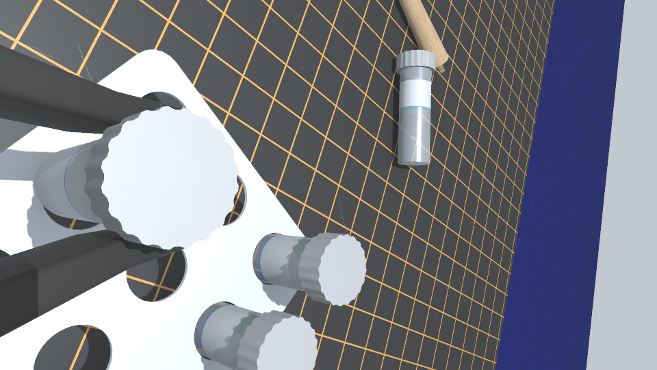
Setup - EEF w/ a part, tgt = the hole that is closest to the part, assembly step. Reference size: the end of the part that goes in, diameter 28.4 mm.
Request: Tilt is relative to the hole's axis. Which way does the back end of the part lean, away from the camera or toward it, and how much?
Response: Toward the camera, 4 degrees.
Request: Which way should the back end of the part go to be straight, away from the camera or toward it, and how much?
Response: Away from the camera, 4 degrees.
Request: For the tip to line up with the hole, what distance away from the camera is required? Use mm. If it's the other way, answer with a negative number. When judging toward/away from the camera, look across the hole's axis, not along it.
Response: 4
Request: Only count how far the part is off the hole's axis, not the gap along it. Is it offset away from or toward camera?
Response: Toward
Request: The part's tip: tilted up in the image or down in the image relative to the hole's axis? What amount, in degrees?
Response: 0°
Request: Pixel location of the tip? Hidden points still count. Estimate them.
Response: (74, 183)
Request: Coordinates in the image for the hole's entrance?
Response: (81, 194)
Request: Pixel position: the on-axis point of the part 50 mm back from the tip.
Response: (113, 181)
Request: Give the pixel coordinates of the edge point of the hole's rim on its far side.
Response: (118, 193)
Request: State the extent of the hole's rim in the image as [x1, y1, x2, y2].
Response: [41, 158, 118, 229]
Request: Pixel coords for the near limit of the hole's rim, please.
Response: (41, 195)
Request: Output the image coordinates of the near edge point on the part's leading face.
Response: (38, 183)
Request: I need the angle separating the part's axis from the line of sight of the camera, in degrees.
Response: 13°
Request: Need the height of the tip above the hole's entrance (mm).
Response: 4 mm
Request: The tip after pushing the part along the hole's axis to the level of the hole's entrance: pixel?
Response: (71, 183)
